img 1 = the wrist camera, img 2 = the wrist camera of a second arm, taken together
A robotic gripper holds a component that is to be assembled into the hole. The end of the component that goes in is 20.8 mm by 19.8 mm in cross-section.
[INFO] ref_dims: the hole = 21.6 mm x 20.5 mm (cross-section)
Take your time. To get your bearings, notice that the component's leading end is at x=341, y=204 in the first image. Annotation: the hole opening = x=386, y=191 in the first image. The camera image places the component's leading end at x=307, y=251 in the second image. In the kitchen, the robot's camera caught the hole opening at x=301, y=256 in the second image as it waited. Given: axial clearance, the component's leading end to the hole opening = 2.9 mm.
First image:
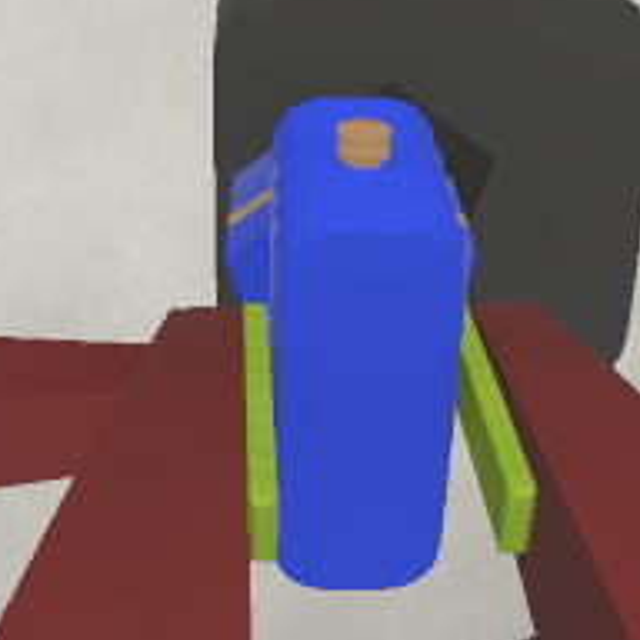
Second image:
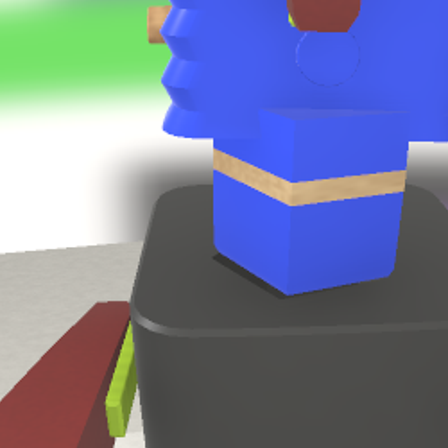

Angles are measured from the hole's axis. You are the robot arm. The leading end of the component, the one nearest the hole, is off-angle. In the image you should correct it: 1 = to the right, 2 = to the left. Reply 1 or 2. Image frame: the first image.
2
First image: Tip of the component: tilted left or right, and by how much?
Right by 1.8°
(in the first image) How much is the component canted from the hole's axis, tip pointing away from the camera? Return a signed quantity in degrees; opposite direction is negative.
-0.7
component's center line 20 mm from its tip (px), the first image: x=352, y=302
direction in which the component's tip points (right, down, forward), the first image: [0.07, -0.37, 0.93]
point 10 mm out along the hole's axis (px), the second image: x=303, y=181
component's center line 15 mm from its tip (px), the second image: x=314, y=128
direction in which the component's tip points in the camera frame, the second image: [-0.01, 0.90, 0.44]
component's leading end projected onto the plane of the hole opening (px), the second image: x=306, y=273
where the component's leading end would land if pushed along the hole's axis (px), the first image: x=339, y=192
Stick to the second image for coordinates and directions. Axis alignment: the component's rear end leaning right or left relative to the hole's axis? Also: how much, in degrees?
1.3° right
